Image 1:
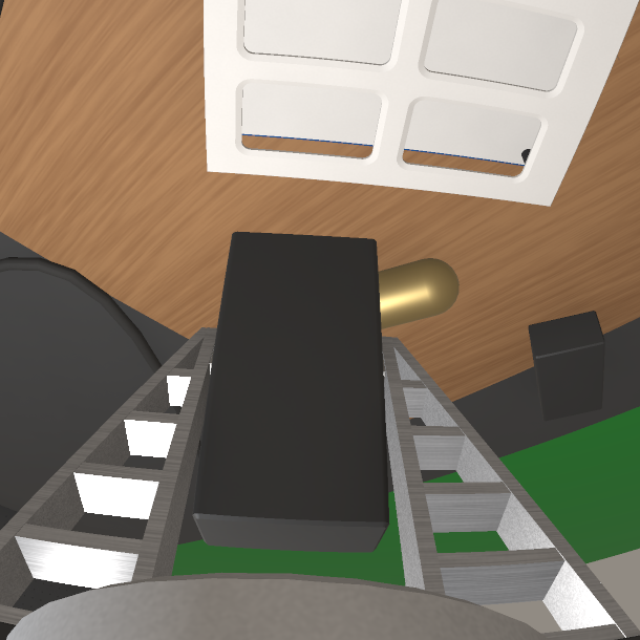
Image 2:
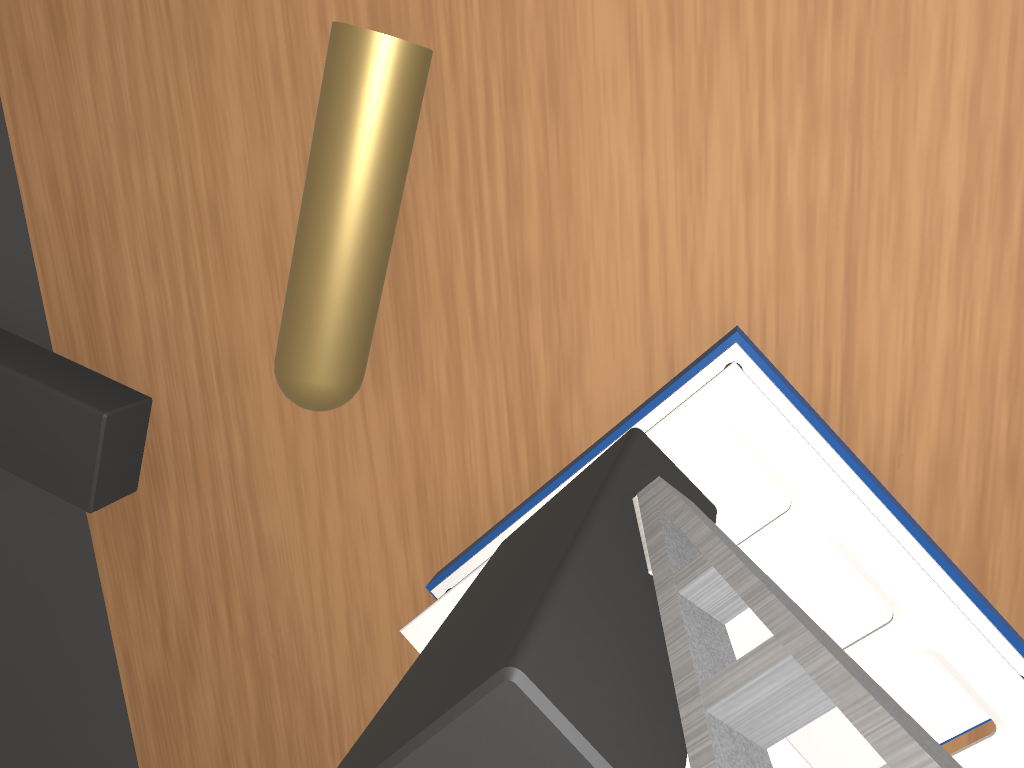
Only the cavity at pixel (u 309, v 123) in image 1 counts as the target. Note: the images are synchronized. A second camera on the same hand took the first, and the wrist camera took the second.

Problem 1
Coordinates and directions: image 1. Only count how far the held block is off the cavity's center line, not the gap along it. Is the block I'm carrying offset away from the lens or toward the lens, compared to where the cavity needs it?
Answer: It's offset away from the lens.
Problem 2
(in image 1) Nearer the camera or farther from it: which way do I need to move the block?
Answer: Nearer the camera.
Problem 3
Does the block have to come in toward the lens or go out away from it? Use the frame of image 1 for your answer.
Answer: in
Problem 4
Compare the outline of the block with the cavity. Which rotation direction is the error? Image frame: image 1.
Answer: Counterclockwise
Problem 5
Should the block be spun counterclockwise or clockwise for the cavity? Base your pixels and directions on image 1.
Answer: Clockwise
